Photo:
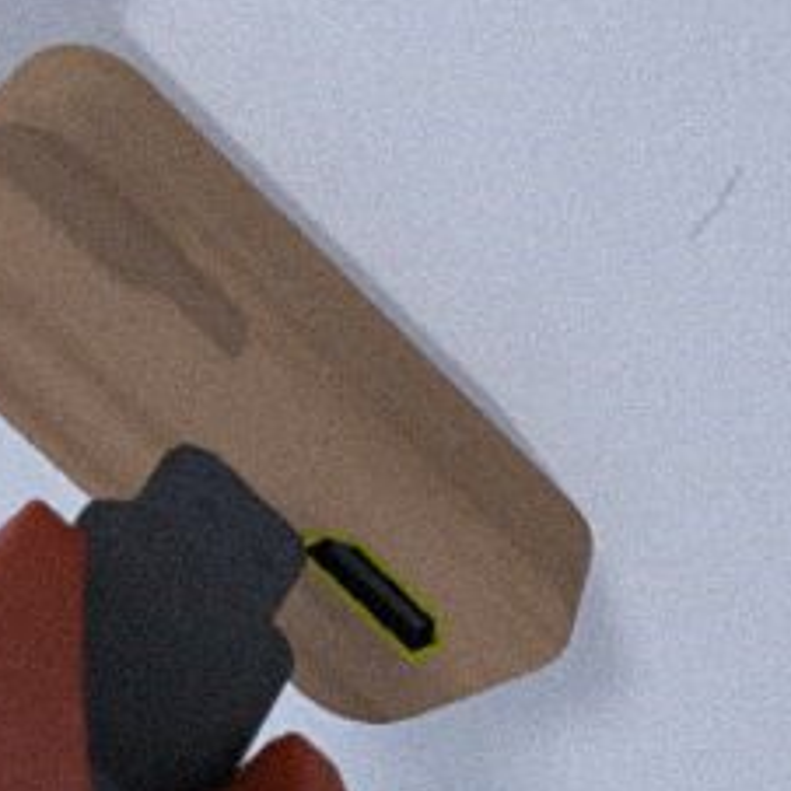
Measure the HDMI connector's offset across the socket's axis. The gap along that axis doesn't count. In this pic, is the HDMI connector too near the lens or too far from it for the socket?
Too near
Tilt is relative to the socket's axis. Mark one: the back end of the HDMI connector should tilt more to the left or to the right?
right
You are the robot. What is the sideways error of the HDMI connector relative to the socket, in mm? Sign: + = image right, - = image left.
-13.0 mm
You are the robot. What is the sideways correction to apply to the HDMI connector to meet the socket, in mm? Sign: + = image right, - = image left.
+13.0 mm
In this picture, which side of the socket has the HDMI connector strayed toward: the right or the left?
It has strayed toward the left.
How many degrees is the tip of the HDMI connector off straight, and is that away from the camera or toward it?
9.4°, toward the camera
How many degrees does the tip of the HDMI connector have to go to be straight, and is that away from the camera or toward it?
9.4°, away from the camera
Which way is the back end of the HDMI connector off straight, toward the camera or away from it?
Away from the camera, by 9.4°.
